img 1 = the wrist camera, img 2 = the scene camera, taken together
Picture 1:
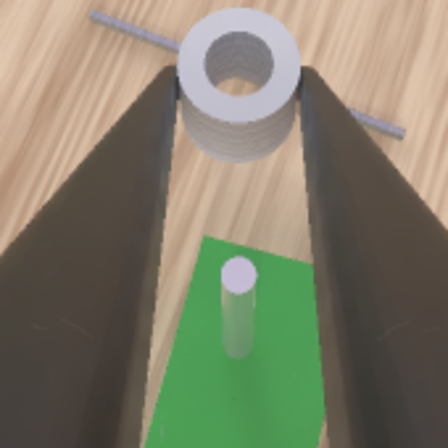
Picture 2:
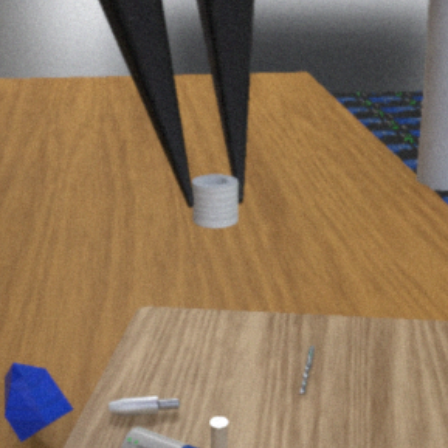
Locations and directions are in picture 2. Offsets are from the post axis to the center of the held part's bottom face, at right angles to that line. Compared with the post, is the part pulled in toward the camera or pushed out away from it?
Pushed out

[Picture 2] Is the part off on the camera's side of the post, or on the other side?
the other side

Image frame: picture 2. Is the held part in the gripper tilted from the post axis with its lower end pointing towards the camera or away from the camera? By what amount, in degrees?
0°
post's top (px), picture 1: [238, 275]
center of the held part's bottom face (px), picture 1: [238, 108]
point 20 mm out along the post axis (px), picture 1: [238, 239]
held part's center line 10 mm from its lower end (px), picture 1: [238, 74]
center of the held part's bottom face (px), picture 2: [215, 220]
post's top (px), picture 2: [219, 422]
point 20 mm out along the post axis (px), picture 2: [218, 373]
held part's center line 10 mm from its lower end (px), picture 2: [215, 190]
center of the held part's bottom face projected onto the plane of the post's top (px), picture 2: [219, 420]
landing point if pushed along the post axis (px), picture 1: [237, 279]
